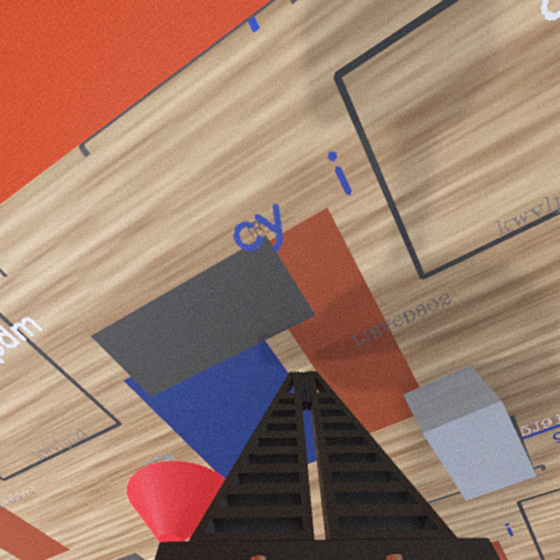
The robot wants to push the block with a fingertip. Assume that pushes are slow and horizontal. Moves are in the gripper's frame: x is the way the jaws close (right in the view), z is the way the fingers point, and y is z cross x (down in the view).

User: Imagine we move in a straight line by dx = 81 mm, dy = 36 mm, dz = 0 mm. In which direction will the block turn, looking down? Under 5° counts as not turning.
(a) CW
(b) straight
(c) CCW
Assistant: b
